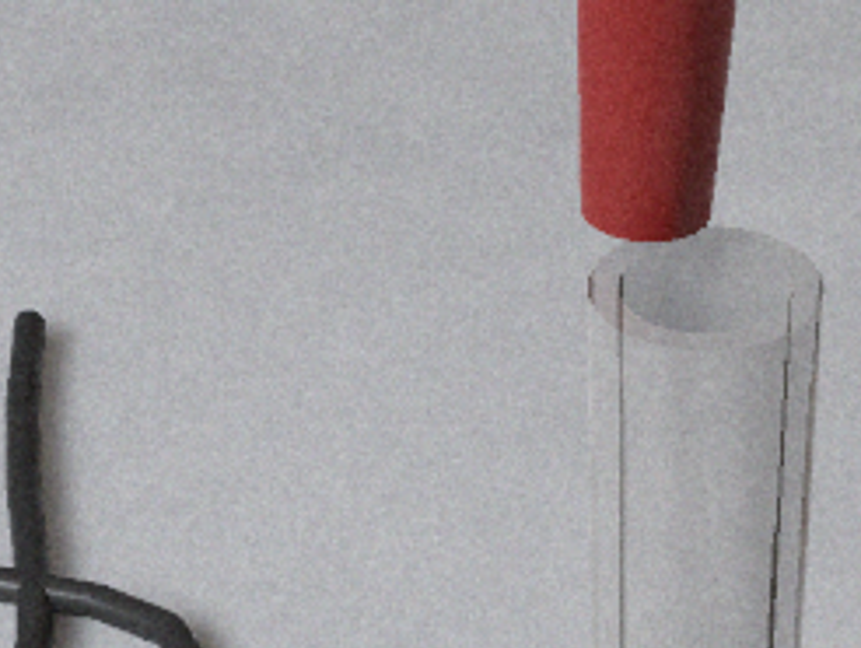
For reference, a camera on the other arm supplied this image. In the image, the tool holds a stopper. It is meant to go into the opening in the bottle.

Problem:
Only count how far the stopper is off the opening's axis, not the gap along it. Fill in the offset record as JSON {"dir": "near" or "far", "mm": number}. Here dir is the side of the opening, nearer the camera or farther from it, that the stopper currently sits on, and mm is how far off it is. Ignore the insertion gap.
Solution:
{"dir": "far", "mm": 7}
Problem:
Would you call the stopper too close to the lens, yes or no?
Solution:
No
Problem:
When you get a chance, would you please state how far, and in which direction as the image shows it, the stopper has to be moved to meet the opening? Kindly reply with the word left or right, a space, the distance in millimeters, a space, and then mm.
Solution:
right 4 mm
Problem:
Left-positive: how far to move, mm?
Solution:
-4 mm
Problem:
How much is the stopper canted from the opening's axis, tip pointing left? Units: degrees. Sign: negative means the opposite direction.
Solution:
+2
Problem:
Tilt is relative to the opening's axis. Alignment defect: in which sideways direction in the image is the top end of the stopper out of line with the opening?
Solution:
Right
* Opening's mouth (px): (705, 286)
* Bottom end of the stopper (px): (646, 209)
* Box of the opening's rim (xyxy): [618, 241, 792, 333]
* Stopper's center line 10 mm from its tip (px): (652, 74)
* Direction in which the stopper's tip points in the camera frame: [-0.03, 0.73, 0.68]
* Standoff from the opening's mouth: 2 mm
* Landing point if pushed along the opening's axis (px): (645, 231)
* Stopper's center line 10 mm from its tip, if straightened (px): (646, 76)
